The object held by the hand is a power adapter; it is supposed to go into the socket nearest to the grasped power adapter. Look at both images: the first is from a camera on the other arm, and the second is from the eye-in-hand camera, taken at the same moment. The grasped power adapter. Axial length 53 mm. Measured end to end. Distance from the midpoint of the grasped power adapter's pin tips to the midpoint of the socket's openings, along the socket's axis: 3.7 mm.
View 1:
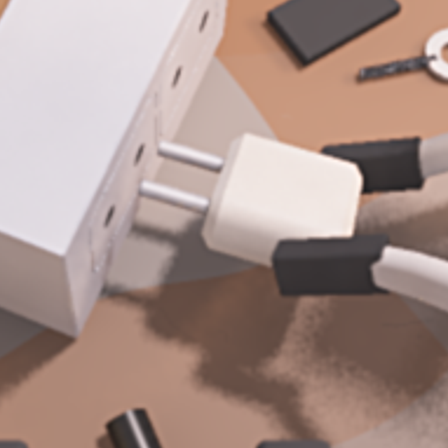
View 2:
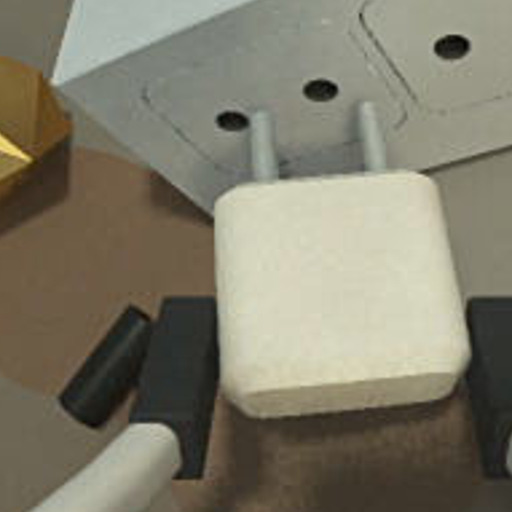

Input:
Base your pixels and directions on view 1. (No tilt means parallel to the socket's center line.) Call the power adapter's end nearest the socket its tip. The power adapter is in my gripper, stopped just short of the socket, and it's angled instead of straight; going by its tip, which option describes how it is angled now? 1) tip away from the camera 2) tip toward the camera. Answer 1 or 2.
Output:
2

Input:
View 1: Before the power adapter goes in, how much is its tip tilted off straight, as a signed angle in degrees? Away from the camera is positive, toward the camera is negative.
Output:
-4.4°

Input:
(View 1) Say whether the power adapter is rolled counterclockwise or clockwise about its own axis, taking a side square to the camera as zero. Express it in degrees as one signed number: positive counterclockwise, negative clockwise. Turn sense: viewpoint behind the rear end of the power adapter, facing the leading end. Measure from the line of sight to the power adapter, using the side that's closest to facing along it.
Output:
+35.6

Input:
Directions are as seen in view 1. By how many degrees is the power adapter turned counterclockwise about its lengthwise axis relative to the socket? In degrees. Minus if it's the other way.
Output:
-27.6

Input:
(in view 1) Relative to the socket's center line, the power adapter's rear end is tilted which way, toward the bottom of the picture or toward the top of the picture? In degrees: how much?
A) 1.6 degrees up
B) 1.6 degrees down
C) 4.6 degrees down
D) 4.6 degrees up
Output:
D

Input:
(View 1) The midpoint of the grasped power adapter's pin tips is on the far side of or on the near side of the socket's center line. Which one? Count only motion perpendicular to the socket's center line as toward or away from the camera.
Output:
far side
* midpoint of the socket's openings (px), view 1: [124, 185]
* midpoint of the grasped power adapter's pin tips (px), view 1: [149, 166]
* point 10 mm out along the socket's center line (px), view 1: [160, 199]
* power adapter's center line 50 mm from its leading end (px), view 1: [336, 221]
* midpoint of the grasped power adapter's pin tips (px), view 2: [314, 111]
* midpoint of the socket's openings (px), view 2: [275, 106]
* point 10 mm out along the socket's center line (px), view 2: [272, 150]
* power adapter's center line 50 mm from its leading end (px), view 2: [346, 375]
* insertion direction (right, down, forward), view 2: [0.00, -0.85, 0.52]
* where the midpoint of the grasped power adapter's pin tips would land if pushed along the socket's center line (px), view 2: [314, 96]
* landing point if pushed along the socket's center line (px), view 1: [136, 161]

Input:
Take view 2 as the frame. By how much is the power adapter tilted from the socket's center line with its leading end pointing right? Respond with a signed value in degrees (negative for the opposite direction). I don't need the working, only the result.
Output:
-6.1
